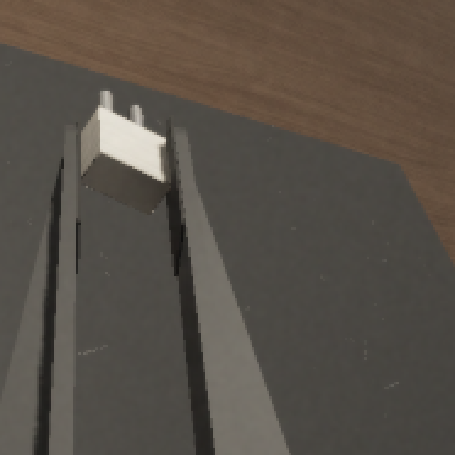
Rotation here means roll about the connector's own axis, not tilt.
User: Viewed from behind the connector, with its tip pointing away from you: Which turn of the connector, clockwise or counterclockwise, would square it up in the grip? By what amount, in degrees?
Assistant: Counterclockwise, 28.5°

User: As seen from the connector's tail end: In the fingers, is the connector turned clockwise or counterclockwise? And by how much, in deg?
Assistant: Clockwise, 28.5°

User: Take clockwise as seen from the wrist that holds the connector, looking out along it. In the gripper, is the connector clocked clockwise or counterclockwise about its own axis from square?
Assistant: Clockwise

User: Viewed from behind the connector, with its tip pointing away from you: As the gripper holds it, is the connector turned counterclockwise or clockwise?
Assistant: Clockwise

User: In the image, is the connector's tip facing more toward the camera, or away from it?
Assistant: Away
